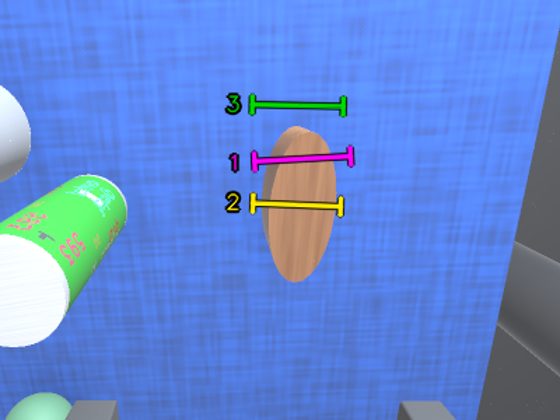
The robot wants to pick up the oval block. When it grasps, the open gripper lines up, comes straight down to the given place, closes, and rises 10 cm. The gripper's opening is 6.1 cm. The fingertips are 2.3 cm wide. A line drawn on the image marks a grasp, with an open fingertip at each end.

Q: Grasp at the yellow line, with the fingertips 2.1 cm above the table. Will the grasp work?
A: Yes.
